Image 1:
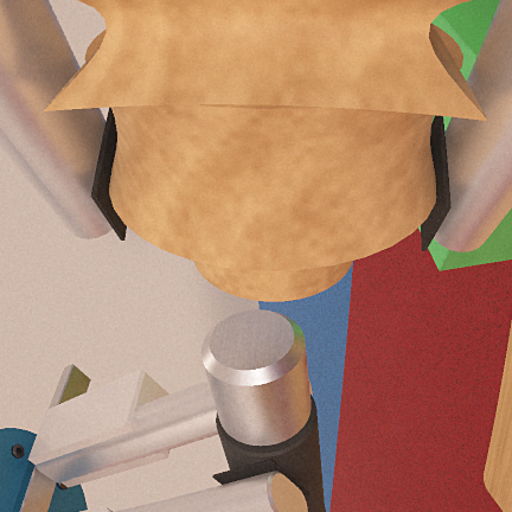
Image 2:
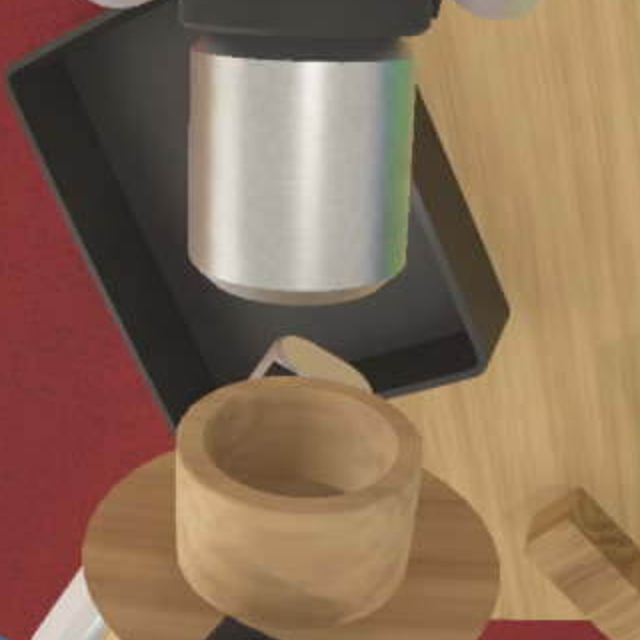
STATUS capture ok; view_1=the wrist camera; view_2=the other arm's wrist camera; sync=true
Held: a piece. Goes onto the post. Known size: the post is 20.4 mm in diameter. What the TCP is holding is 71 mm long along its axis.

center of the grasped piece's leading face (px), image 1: [273, 246]
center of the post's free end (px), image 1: [251, 338]
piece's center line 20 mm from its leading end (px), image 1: [273, 140]
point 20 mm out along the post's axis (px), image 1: [235, 254]
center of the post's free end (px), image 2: [297, 274]
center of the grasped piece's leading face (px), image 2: [300, 438]
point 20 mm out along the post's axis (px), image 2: [292, 459]
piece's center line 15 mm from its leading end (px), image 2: [293, 542]
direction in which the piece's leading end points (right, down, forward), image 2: [0.08, -0.93, -0.35]
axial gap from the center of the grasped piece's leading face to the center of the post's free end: 20.9 mm
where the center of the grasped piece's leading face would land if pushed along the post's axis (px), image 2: [305, 254]
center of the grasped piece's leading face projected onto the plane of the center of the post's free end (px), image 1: [284, 335]

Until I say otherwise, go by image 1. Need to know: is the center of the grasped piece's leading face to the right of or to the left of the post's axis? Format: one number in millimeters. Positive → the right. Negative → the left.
6.4

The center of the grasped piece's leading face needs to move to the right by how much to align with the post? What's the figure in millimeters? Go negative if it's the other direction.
-6.4

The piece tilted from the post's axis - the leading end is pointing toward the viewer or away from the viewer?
away

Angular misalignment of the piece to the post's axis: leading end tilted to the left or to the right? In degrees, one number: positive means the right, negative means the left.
-6

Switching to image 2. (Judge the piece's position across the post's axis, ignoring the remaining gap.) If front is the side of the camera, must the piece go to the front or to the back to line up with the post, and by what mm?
To the front, 6.4 mm.

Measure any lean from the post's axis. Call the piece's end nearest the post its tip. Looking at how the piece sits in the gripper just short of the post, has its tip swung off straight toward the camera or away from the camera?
Its tip has swung 6° toward the camera.

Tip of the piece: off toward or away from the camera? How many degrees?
Toward, 6°
